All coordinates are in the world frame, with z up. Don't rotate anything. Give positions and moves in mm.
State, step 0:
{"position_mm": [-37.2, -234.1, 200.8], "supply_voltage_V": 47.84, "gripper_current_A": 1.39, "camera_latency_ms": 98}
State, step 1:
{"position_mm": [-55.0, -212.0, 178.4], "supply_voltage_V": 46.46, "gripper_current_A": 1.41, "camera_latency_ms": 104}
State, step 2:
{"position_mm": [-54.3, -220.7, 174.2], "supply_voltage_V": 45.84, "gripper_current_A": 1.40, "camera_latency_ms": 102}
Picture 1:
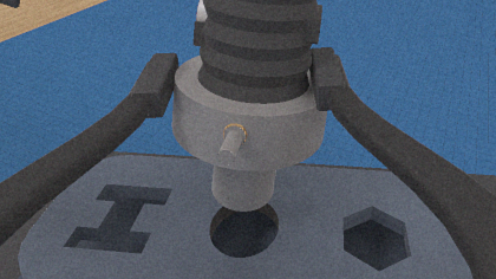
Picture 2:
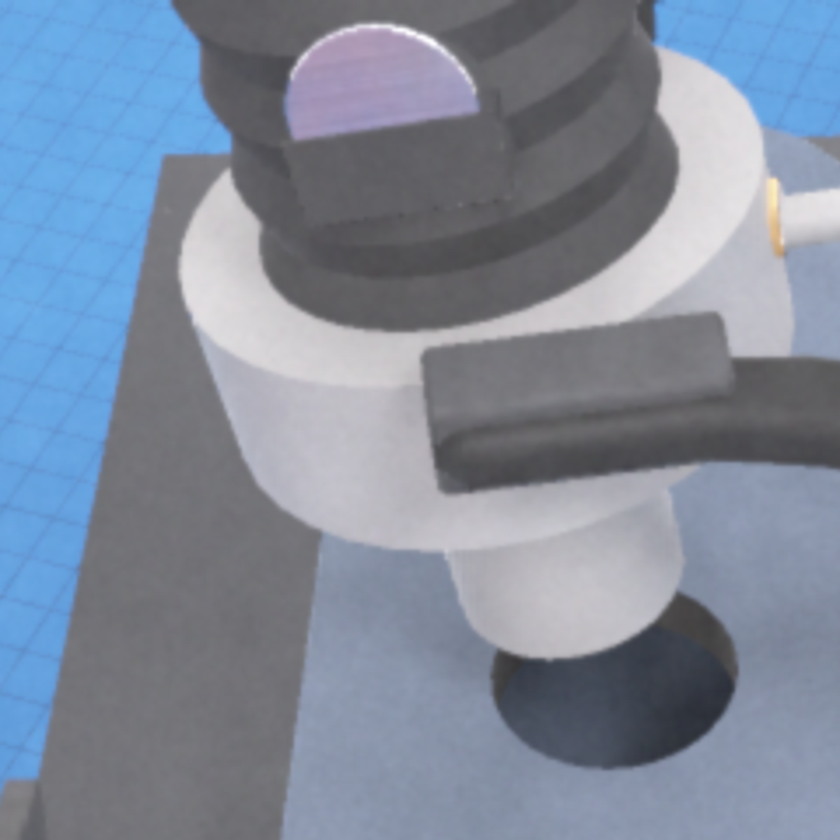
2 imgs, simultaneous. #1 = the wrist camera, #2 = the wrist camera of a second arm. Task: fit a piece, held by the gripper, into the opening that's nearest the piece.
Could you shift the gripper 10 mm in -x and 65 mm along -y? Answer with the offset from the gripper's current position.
[-10.0, -65.0, 0.0]
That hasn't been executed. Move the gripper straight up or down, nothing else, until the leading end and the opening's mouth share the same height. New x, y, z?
[-54.3, -220.7, 162.6]
